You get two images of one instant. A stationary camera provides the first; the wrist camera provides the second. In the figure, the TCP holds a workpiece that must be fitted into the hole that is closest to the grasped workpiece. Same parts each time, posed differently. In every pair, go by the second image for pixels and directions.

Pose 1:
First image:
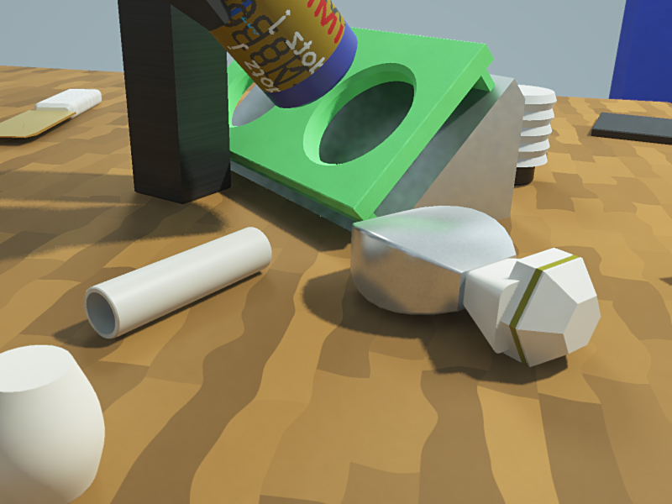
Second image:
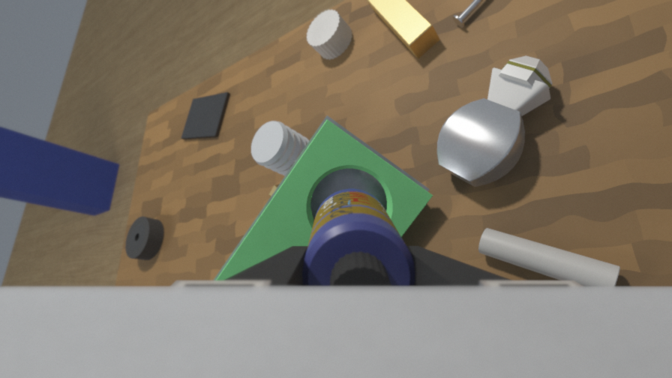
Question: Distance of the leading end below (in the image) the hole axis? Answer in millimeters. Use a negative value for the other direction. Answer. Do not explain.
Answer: 3.0
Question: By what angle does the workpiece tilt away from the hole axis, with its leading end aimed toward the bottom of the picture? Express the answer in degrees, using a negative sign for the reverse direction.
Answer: -0.3
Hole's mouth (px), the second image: [349, 208]
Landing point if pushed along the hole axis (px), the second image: [349, 213]
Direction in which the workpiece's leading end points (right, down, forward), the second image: [0.00, -0.17, 0.99]

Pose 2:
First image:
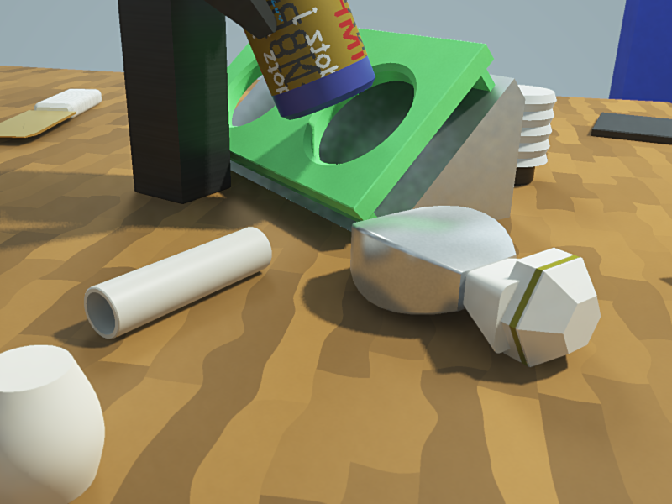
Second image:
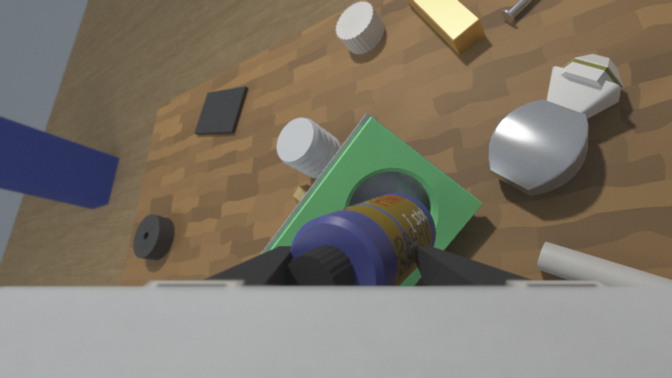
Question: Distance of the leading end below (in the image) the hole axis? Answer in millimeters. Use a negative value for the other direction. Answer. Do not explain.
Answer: 4.6
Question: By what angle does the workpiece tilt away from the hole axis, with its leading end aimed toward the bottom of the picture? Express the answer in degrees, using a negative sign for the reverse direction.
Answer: 1.7
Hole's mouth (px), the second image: [391, 214]
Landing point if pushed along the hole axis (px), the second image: [395, 223]
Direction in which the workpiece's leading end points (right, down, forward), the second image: [0.50, -0.11, 0.86]

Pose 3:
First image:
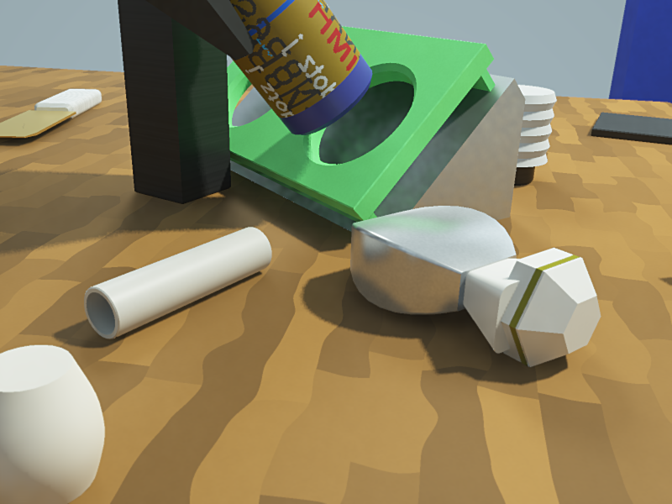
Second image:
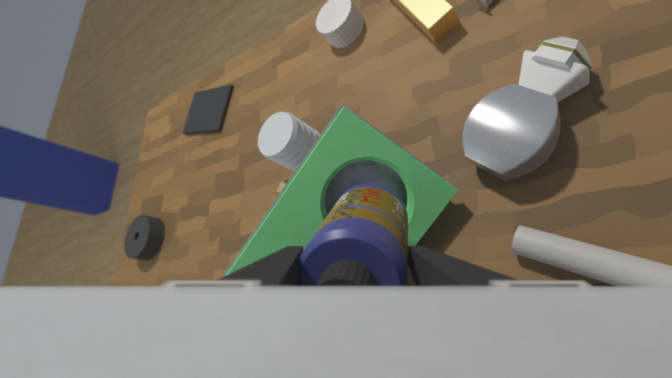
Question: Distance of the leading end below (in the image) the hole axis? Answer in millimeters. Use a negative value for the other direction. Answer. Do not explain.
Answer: 5.1
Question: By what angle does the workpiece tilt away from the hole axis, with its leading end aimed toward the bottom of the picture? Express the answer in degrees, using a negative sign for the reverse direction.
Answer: -5.3
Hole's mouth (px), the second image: [367, 203]
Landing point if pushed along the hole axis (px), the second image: [369, 213]
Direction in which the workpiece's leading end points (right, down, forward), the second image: [0.20, -0.25, 0.95]

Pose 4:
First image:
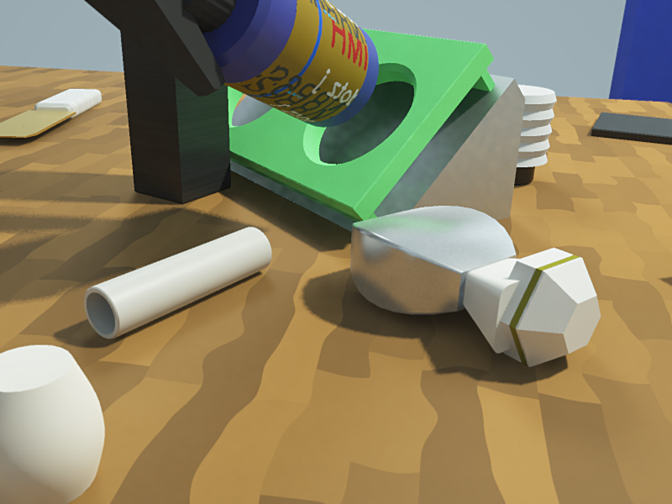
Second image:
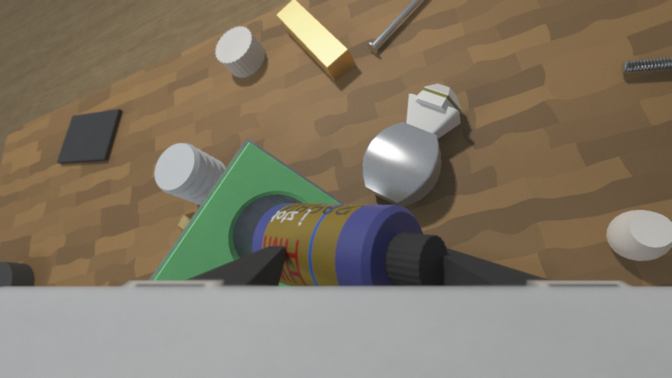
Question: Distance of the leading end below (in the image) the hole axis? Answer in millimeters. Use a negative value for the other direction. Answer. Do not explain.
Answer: -2.1
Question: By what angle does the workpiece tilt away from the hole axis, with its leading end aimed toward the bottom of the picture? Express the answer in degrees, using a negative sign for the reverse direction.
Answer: 5.5
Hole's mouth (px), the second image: [276, 237]
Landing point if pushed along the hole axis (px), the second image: [279, 232]
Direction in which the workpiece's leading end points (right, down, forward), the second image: [-0.70, 0.02, 0.71]

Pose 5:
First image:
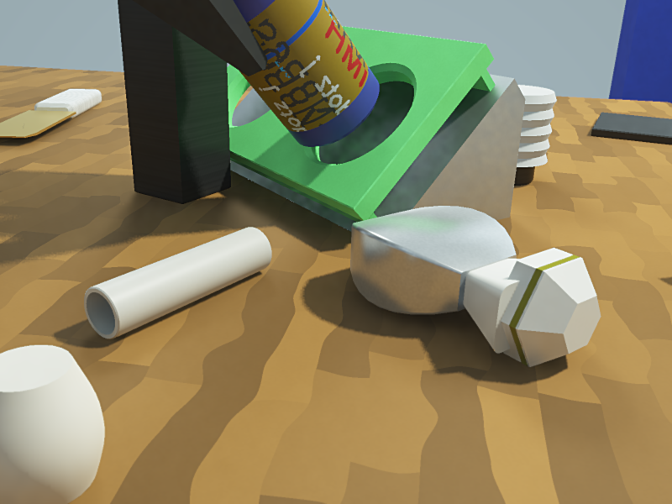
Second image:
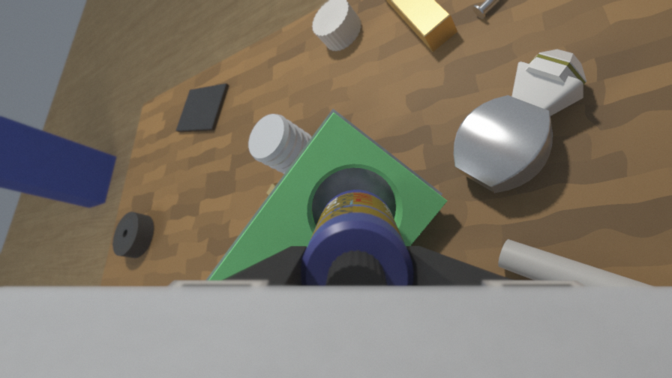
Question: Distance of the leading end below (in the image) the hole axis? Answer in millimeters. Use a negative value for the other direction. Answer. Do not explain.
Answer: 5.8
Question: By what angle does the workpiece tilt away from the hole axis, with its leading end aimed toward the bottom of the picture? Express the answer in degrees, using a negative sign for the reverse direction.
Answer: 0.5
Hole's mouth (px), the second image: [354, 211]
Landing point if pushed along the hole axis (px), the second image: [356, 223]
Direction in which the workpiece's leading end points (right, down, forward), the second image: [0.06, -0.15, 0.99]
